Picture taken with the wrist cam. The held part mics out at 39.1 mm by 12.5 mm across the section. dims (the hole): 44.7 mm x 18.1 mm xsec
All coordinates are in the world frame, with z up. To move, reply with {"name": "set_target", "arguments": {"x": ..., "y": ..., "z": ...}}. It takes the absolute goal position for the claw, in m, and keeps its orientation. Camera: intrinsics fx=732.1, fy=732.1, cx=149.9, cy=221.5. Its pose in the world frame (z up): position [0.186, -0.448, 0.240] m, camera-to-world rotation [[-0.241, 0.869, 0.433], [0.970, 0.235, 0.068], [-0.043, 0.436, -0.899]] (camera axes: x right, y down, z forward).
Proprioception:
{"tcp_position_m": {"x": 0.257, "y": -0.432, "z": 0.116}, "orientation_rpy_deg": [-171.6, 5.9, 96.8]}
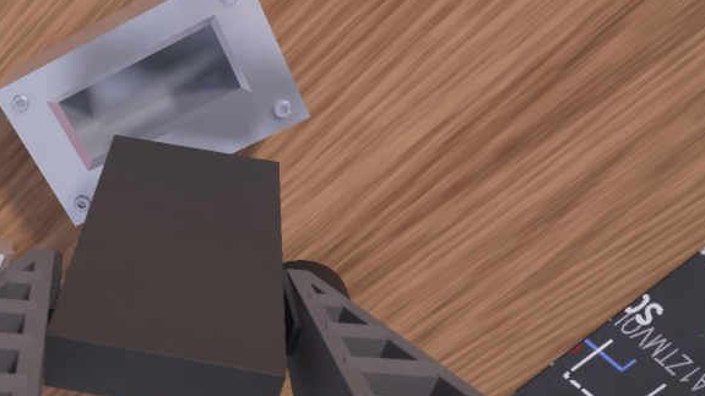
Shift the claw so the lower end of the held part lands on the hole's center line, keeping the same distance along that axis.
{"name": "set_target", "arguments": {"x": 0.248, "y": -0.446, "z": 0.116}}
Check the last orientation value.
[-171.6, 5.9, 96.8]
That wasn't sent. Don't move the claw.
{"name": "set_target", "arguments": {"x": 0.257, "y": -0.432, "z": 0.116}}
